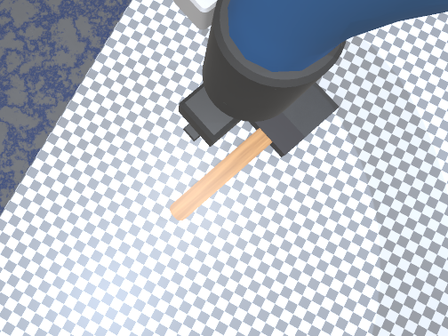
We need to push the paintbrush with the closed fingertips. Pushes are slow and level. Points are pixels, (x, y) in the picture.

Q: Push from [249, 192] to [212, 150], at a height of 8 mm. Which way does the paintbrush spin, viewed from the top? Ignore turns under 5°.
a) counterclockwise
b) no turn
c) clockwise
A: c
